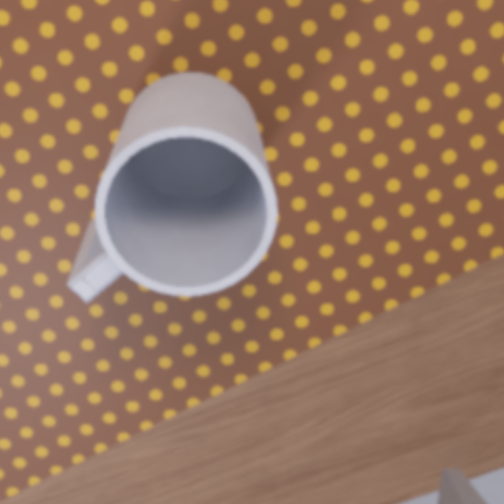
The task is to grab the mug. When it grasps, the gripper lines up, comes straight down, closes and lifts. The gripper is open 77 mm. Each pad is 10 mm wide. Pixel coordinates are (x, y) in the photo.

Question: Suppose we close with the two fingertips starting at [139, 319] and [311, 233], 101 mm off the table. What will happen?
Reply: The fingers miss it, and close on air.
